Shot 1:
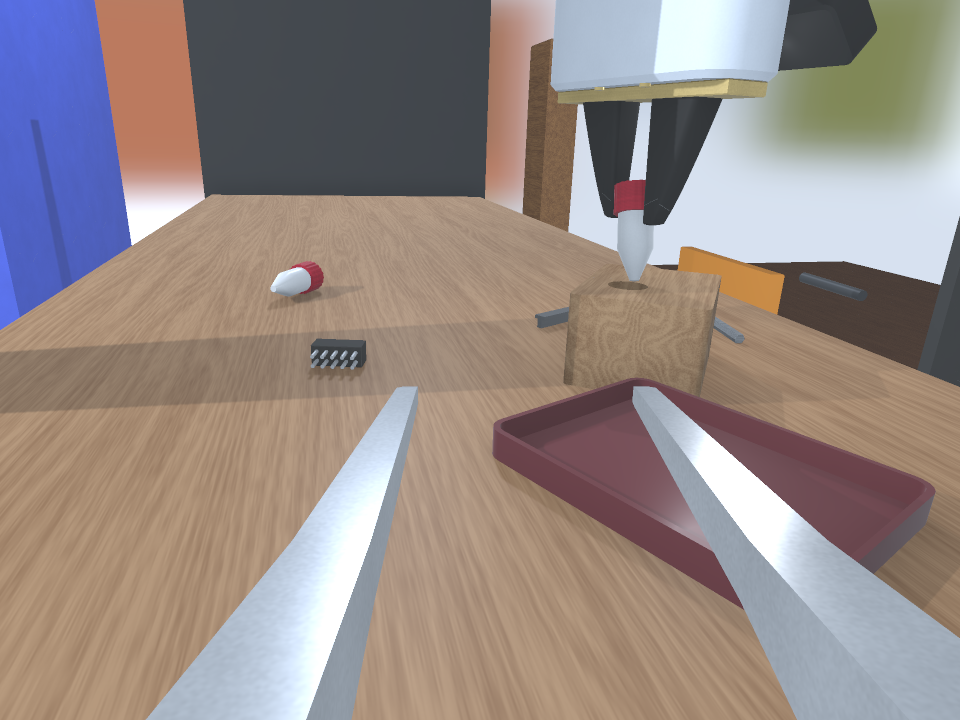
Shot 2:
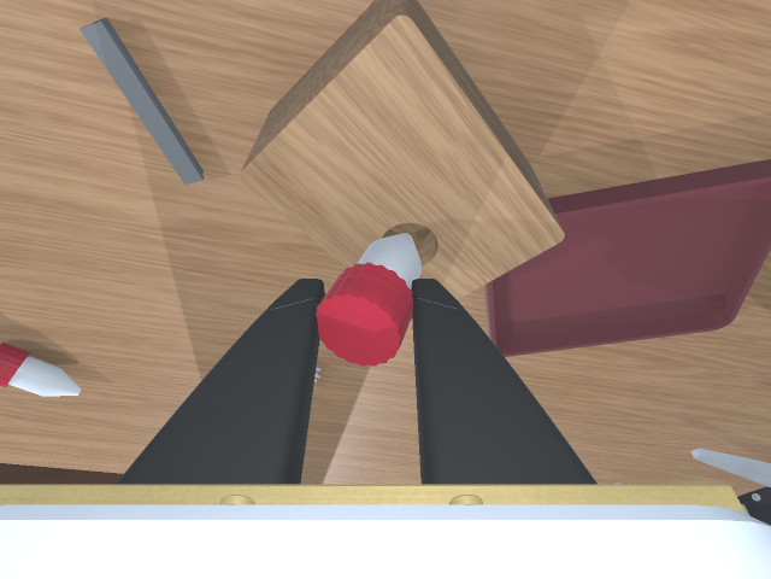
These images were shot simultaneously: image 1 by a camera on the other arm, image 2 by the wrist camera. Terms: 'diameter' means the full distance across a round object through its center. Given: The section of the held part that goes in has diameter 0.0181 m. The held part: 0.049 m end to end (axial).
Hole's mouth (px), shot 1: (627, 285)
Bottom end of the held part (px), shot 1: (634, 280)
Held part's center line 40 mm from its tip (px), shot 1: (636, 202)
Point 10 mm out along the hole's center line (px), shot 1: (629, 266)
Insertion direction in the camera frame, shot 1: [-0.03, 0.94, 0.33]
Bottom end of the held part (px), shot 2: (405, 239)
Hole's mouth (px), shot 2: (408, 247)
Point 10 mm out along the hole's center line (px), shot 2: (409, 266)
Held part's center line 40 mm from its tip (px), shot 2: (367, 310)
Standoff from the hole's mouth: 2 mm
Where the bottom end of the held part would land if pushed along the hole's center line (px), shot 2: (405, 235)
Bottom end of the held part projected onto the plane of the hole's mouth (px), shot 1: (633, 284)

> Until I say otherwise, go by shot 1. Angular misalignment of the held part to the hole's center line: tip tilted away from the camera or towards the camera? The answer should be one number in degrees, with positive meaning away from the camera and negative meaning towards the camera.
-18

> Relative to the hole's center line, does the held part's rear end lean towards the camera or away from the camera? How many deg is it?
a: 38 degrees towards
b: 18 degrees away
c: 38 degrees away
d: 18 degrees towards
b

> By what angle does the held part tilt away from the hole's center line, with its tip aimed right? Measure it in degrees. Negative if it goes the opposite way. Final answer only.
+5

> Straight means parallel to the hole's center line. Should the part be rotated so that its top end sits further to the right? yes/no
yes

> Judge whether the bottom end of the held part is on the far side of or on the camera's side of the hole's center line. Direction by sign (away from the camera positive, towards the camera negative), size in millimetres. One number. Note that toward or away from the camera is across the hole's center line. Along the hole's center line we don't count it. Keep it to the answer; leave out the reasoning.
+4

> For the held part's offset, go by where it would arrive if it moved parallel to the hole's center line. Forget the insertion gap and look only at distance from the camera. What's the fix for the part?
Move it toward the camera.

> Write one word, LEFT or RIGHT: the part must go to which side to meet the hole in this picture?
LEFT

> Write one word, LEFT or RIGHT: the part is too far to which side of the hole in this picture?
RIGHT
